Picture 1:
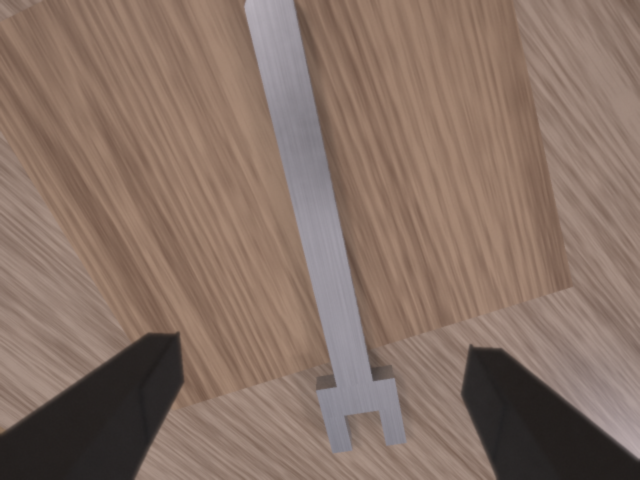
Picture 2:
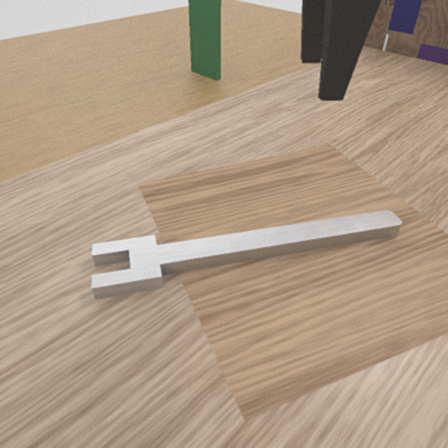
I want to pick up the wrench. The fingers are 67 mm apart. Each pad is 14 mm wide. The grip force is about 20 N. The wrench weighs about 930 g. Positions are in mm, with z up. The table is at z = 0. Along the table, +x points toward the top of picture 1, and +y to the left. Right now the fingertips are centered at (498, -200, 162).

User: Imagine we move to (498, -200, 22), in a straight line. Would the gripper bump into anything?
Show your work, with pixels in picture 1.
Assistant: Path of the gripper's tip: (322, 363) to (328, 210)
Height above the table: 162 mm to 22 mm
Nothing is in the way.
Answer: No
